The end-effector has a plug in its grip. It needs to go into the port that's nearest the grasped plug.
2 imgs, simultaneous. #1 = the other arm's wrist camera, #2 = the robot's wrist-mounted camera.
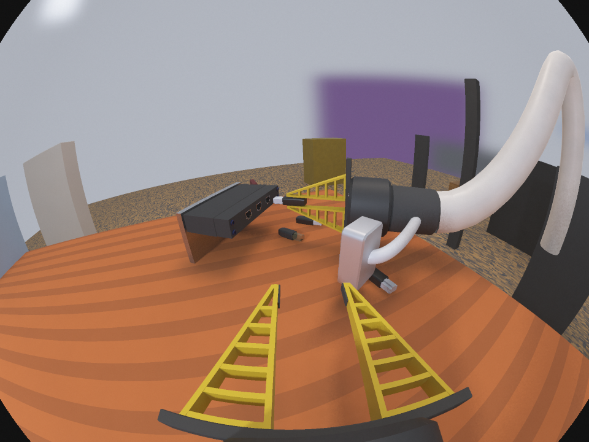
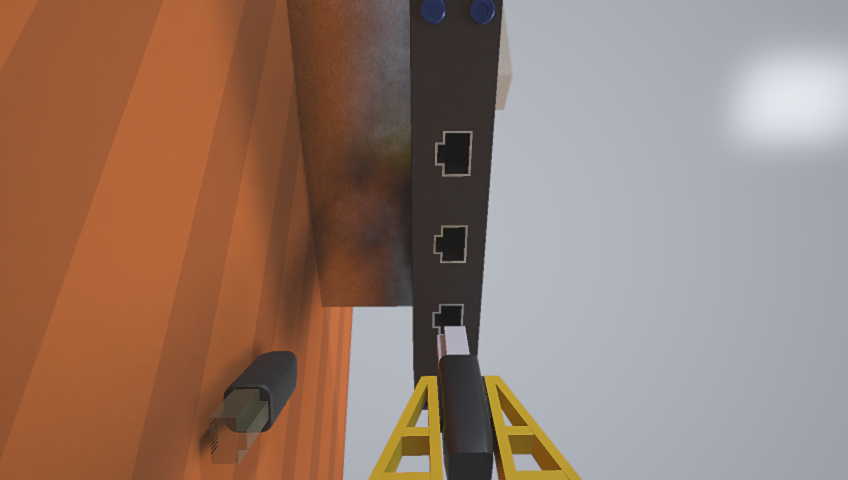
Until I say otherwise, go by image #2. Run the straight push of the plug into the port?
Yes. It's lined up and straight, so push it straight in.
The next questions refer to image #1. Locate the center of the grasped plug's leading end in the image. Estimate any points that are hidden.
(274, 199)
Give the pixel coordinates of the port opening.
(267, 199)
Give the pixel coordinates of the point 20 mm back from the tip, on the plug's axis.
(287, 200)
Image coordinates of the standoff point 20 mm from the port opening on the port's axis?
(280, 199)
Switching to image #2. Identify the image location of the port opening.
(450, 319)
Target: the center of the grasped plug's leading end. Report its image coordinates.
(454, 340)
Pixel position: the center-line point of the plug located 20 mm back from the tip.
(459, 384)
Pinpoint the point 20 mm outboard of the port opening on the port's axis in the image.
(455, 358)
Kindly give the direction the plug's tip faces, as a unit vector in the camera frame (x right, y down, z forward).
[-0.02, -0.43, 0.90]
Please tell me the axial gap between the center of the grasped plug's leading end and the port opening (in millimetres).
11 mm
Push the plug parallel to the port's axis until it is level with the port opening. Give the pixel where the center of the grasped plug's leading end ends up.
(451, 319)
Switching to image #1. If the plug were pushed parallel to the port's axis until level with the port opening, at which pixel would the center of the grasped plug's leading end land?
(267, 199)
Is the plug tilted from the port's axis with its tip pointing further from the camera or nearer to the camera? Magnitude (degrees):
further, 0.3°
